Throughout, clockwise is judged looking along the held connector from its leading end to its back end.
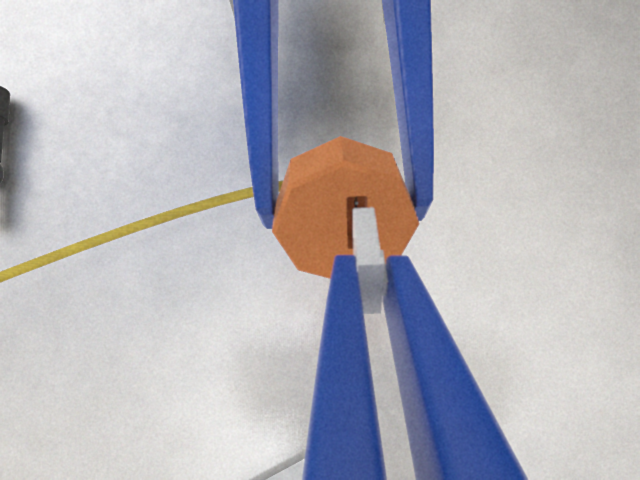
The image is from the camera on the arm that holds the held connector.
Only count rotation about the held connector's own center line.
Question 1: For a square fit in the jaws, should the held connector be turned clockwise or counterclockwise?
Counterclockwise
